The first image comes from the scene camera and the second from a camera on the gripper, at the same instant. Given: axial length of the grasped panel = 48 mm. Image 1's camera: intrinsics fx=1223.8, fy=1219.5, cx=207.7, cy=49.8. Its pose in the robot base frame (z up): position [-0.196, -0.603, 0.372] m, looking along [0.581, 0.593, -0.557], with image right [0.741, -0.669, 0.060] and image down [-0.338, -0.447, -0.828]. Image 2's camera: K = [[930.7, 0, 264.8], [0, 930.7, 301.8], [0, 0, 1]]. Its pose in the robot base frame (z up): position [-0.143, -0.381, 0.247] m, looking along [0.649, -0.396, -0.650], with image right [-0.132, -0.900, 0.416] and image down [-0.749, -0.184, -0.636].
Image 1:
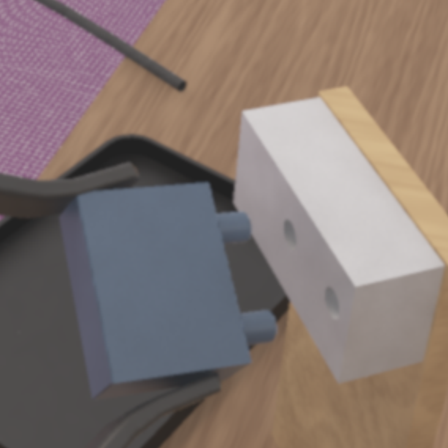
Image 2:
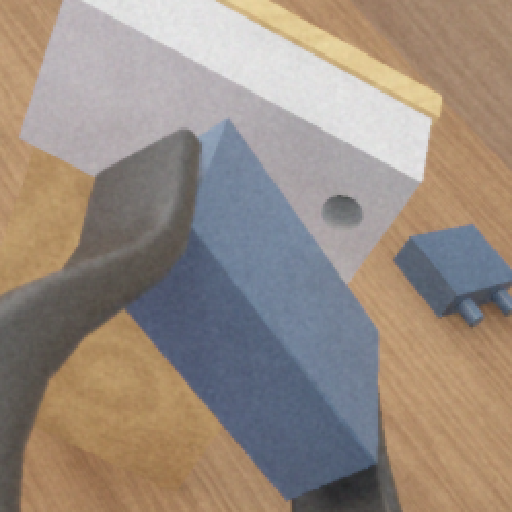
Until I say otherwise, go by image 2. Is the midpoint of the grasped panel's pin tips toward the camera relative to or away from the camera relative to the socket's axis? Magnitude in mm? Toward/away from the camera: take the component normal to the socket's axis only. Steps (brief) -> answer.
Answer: Image 2: leading end at (275, 220), socket at (282, 182)
Image 1: leading end at (257, 275), socket at (310, 267)
Let g be the gap along the axis, d the offset away from image 2's camera, and s the offset to the right in image 2
s ≈ 1.3 mm
In image 2 it looks 7.0 mm out along the axis: 0.56 g + 0.83 d - 0.01 s = 7.0
In image 1 it looks 13.9 mm out along the axis: 0.93 g + 0.23 d - 0.29 s = 13.9
Solving: g = 15.9 mm, d = -2.3 mm
=> 2.3 mm toward

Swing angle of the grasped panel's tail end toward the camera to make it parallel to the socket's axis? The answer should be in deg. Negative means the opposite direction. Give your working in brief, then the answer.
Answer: If it were straight, the grasped panel would be seen about 37° from end-on
It's seen about 27° from end-on
Its tail end leans 37 - 27 = 10° toward the camera, so its leading end points away from the camera
=> -10

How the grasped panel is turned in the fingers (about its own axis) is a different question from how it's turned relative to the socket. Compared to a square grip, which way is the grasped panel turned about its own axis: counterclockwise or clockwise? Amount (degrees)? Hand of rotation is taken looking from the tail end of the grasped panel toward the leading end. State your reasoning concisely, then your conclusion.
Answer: Across its leading end, its midline runs from (221, 145) to (326, 290)
Square in the fingers, that would run from (227, 141) to (320, 293)
So it's rolled about 4° counterclockwise
=> 4° counterclockwise

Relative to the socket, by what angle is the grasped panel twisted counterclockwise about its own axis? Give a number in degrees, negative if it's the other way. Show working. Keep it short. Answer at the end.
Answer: Across its leading end, its midline runs from (221, 145) to (326, 290)
Matched to the socket, that would run from (190, 178) to (358, 262)
So it's rolled about 29° clockwise
=> -29

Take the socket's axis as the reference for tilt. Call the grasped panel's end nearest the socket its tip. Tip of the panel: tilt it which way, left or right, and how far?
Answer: 3° to the right

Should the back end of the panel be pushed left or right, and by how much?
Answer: Left, 3°

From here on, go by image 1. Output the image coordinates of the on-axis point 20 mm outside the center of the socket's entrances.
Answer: (241, 283)

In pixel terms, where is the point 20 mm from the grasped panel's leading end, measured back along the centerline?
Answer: (188, 283)

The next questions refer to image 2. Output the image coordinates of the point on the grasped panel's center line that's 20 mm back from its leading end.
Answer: (263, 274)

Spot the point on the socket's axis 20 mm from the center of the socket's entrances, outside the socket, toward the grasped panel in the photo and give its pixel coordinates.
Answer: (261, 240)

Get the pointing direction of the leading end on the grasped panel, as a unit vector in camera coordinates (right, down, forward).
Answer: [0.11, -0.53, 0.84]

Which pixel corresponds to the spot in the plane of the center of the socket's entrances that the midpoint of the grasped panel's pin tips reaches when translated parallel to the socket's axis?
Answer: (291, 175)

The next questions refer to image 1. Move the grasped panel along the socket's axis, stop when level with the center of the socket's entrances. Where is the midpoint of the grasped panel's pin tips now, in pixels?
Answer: (312, 263)

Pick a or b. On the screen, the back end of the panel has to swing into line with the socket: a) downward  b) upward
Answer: a

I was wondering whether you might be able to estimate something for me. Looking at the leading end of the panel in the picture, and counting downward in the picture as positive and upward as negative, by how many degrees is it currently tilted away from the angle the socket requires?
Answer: +5°
